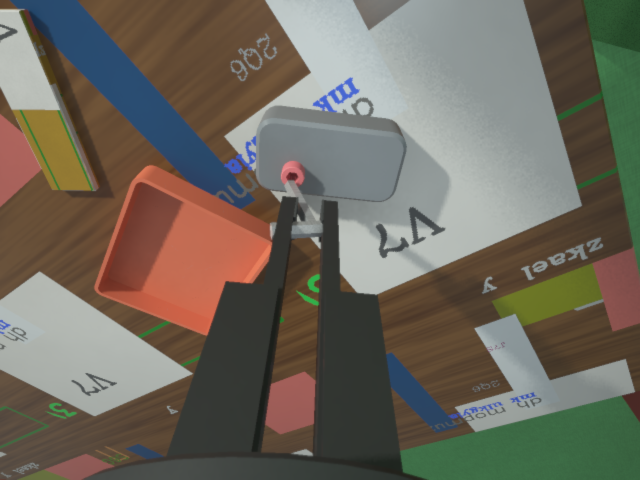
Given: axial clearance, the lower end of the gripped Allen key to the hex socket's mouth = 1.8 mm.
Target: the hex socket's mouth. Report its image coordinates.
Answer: (292, 177)
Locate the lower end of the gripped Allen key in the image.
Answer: (290, 185)
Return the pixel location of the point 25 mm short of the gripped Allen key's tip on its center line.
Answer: (300, 204)
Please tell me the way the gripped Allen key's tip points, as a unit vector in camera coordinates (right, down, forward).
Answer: [-0.26, -0.49, 0.83]
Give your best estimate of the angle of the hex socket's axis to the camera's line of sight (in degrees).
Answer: 28
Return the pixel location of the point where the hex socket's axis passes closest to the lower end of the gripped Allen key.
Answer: (292, 179)
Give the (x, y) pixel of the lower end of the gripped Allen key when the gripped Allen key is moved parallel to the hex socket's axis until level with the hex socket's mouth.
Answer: (290, 184)
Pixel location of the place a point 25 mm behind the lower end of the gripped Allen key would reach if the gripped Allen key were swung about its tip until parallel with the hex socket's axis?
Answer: (285, 210)
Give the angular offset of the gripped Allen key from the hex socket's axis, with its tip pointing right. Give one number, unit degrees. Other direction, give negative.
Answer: -15
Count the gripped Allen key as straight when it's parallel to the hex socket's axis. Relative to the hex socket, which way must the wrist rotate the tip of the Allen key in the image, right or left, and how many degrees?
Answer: Right, 15 degrees
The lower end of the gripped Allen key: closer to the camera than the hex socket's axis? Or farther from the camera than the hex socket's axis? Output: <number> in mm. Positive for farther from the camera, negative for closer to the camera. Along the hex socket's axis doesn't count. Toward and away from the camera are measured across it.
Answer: 3.8
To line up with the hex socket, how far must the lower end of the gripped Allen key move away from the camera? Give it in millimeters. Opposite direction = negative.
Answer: -3.8
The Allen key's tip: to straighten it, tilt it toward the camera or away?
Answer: Toward, by 10°.
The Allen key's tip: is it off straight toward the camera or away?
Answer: Away, by 10°.
